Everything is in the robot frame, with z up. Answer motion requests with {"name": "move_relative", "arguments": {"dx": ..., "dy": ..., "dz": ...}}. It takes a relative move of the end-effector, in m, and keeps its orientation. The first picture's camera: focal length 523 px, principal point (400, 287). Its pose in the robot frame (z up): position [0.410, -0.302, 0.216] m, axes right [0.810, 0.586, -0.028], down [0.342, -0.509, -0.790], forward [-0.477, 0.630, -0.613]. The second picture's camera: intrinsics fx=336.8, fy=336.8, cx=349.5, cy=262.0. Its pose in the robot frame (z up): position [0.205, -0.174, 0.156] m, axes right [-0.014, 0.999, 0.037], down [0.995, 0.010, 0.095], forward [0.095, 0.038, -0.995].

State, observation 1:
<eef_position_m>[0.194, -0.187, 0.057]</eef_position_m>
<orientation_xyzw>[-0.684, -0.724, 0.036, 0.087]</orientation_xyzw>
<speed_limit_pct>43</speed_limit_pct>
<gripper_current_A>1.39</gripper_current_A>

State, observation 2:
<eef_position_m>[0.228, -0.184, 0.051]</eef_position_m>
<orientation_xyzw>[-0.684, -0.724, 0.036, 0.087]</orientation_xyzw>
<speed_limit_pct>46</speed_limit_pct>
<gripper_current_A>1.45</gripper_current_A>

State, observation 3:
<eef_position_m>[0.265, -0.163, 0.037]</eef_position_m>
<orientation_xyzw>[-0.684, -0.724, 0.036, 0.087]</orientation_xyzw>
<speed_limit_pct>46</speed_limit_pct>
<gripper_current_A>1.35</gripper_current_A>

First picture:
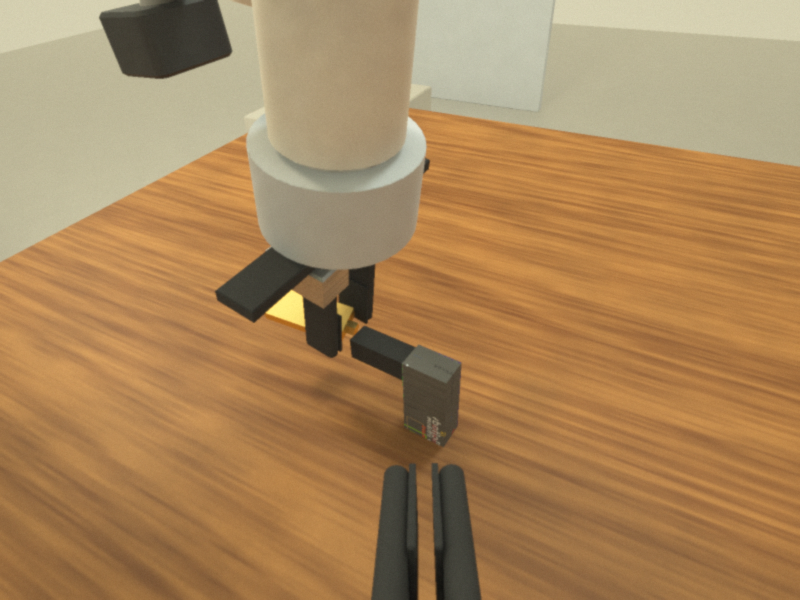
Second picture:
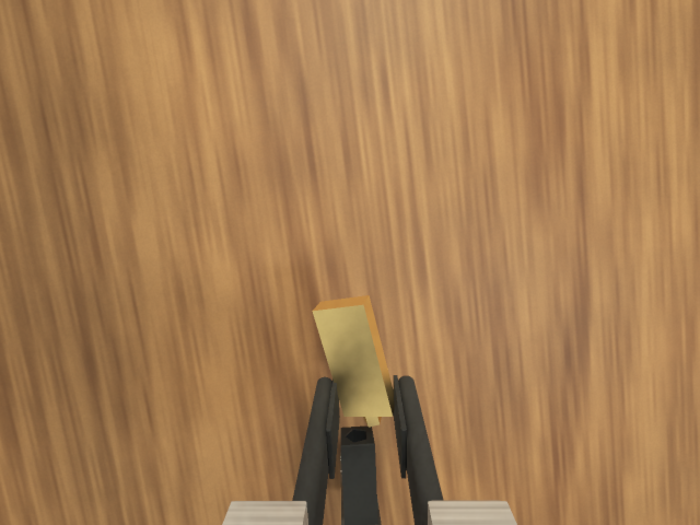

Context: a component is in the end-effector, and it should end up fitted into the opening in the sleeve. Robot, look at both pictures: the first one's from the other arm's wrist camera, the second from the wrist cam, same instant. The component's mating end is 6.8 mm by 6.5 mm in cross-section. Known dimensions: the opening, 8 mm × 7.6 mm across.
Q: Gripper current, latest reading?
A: 1.35 A
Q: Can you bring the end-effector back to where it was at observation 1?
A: {"name": "move_relative", "arguments": {"dx": -0.071, "dy": -0.024, "dz": 0.020}}
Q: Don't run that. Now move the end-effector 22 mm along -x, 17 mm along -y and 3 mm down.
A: {"name": "move_relative", "arguments": {"dx": -0.022, "dy": -0.017, "dz": -0.003}}
